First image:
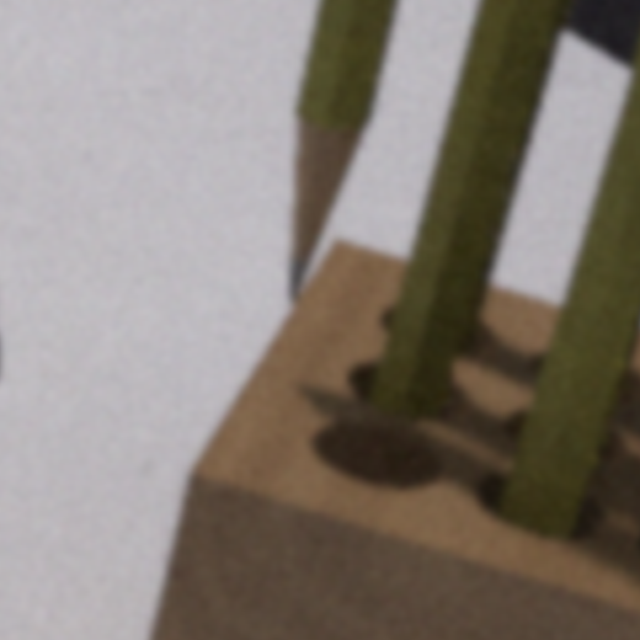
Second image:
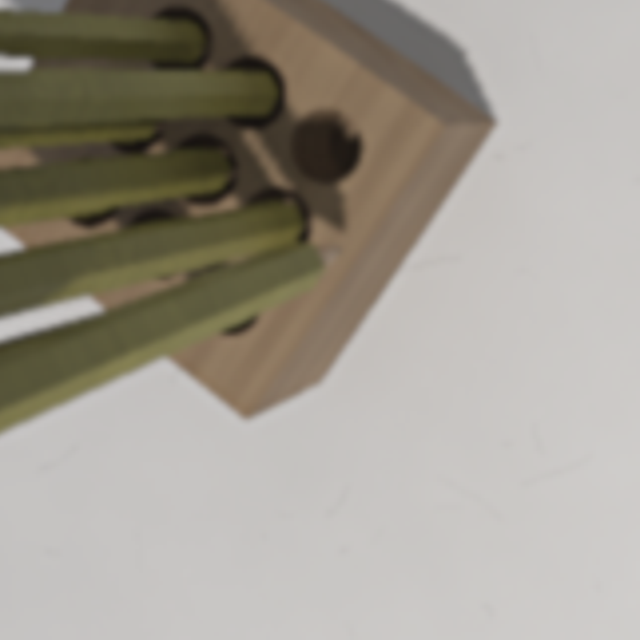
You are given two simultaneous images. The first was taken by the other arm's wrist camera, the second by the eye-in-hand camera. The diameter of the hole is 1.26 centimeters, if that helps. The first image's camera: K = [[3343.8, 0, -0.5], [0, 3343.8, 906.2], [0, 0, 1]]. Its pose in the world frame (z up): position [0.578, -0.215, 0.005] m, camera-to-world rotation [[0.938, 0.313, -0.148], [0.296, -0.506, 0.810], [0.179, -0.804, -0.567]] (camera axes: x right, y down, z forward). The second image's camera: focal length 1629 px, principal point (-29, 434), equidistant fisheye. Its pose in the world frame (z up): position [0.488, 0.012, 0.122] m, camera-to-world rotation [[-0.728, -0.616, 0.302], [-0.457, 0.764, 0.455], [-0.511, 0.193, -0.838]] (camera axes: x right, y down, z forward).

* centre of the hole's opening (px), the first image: (376, 455)
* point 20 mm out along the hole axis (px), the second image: (284, 150)
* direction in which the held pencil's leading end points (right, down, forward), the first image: [-0.16, 0.83, 0.54]
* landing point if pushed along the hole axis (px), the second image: (352, 245)
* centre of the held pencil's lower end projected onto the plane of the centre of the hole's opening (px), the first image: (273, 372)

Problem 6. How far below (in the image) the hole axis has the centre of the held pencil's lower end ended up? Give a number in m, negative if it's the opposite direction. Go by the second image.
0.0166

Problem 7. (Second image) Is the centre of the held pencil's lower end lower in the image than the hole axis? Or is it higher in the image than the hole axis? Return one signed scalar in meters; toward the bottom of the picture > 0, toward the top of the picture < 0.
0.0166
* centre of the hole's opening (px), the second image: (326, 146)
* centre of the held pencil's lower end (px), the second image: (338, 249)
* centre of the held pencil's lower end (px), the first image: (291, 301)
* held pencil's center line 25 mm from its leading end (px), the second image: (286, 271)
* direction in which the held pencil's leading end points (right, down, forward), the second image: [0.50, -0.23, 0.83]
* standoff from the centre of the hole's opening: 0.0075 m

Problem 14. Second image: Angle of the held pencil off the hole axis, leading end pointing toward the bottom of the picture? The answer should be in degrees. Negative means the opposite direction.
-2.2

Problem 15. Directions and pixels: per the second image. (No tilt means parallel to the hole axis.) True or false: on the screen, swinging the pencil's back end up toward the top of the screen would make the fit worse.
False

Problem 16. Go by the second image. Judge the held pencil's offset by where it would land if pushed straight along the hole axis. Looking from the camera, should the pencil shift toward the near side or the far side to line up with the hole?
Far side
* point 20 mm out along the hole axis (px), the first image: (431, 257)
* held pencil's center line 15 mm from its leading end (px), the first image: (325, 149)
